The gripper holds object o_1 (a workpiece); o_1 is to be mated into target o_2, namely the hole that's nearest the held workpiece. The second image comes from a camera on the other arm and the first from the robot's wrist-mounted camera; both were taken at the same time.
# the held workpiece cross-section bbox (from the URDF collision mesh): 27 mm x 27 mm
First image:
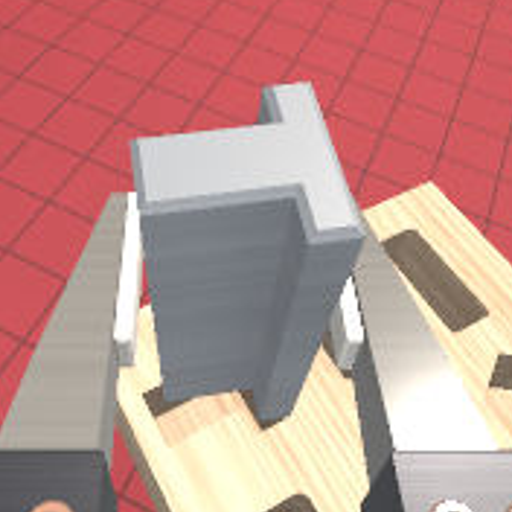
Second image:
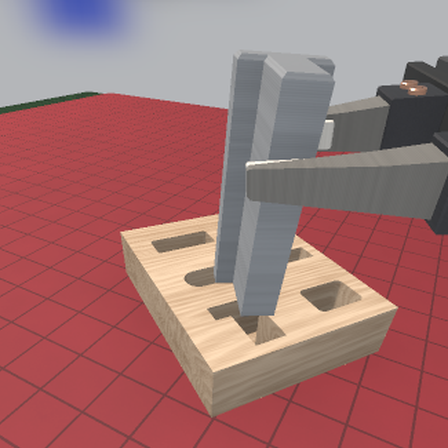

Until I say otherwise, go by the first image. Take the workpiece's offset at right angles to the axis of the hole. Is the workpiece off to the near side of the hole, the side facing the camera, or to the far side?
far
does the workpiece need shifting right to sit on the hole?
no
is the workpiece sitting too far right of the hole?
yes
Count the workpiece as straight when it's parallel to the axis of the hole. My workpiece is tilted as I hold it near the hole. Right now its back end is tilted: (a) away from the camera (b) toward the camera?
b
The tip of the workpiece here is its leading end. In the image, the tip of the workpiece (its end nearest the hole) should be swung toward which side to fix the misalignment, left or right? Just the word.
left
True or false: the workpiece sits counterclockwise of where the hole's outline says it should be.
False.
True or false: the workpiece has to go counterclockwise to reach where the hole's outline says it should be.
True.
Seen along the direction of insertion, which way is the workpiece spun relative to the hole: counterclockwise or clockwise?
It's spun clockwise.
